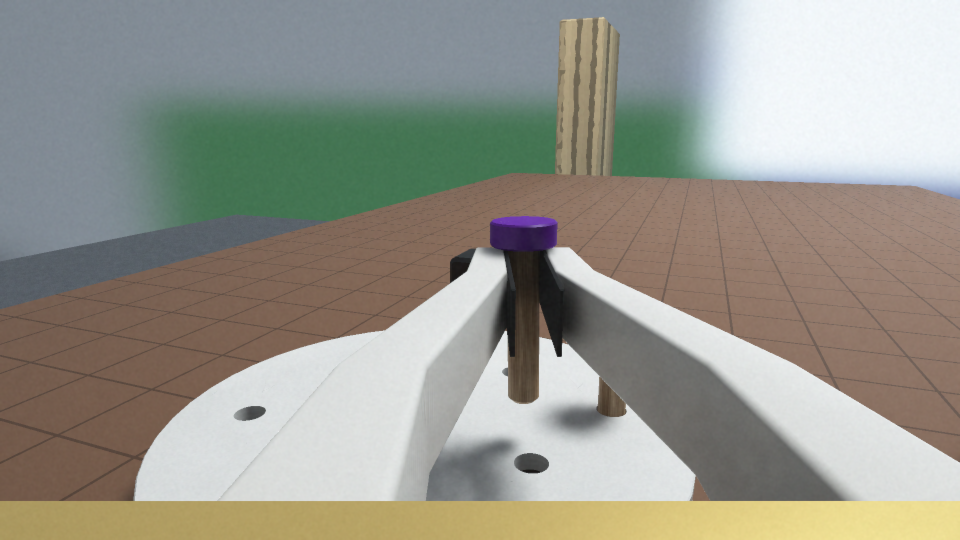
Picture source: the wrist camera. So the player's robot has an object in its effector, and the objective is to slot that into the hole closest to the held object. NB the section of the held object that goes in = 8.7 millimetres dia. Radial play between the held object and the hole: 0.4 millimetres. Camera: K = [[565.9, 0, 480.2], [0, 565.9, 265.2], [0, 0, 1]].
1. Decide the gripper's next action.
Move the object 2.6 mm right and 11.0 mm to the near side. Then guide it straight in.
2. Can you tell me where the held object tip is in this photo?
(523, 398)
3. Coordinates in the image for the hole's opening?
(531, 463)
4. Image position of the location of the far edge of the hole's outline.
(531, 453)
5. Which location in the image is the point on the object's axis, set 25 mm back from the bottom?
(523, 314)
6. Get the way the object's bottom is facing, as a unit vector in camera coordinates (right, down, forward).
[0.02, 0.98, 0.22]
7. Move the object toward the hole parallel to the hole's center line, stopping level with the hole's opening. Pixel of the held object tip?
(522, 440)
